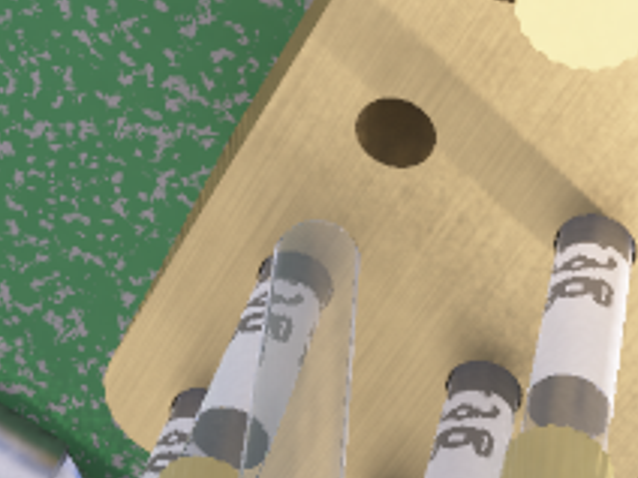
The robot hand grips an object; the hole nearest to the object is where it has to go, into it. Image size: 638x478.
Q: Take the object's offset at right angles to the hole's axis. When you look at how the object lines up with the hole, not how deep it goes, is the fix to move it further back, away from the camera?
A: Yes

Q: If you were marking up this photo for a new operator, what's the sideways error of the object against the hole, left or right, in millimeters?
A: Left, 3 mm

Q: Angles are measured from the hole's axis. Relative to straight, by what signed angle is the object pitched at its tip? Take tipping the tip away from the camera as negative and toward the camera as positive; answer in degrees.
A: -7°

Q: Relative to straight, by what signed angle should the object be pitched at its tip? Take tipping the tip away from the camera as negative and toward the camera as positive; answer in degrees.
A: +7°
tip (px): [317, 252]
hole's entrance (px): [395, 133]
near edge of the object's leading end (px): [328, 221]
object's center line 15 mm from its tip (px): [305, 355]
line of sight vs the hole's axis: 37°
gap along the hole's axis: 25 mm
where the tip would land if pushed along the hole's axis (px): [375, 108]
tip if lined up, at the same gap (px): [340, 280]
